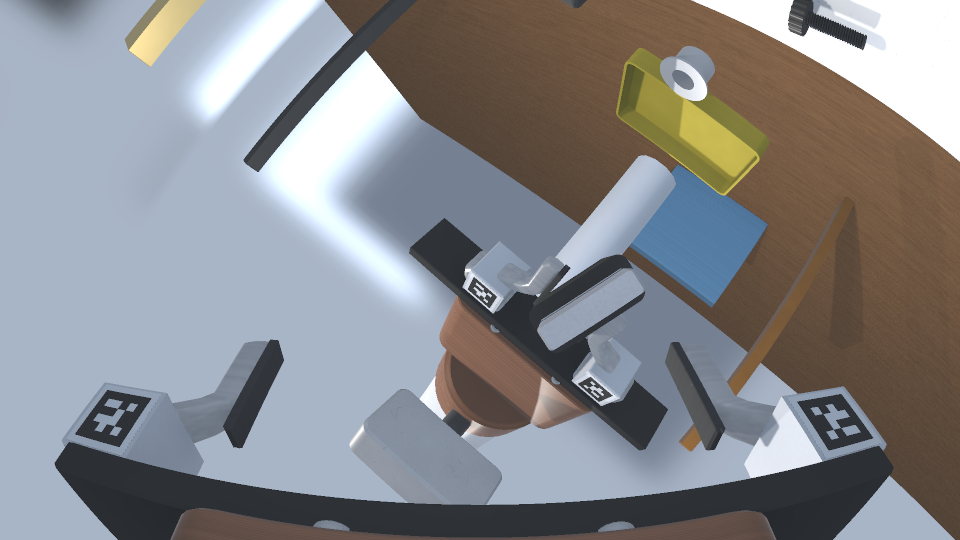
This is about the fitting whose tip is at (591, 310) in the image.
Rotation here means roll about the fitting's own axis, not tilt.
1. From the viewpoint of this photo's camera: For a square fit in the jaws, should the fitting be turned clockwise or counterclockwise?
counterclockwise
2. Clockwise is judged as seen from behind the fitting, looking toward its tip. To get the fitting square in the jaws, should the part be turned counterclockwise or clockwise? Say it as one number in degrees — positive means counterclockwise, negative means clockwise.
-17
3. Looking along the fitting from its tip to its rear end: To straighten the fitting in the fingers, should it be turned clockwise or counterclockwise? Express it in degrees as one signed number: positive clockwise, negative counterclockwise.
-17
